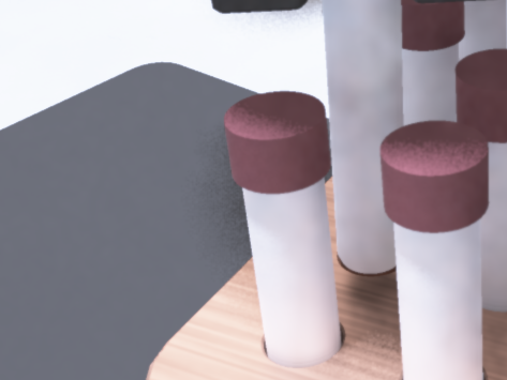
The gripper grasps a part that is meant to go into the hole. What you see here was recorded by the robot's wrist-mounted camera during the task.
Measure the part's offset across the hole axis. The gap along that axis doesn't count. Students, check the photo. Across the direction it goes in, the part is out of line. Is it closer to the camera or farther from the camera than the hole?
Closer

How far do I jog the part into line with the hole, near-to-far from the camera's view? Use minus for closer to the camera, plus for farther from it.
+3 mm

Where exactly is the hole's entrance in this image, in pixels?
(374, 253)

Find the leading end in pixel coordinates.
(371, 254)

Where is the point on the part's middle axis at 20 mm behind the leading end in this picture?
(366, 114)

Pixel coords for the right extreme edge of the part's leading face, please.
(402, 252)

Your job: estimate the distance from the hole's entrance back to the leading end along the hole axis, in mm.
2

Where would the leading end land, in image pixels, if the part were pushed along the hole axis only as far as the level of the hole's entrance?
(373, 269)
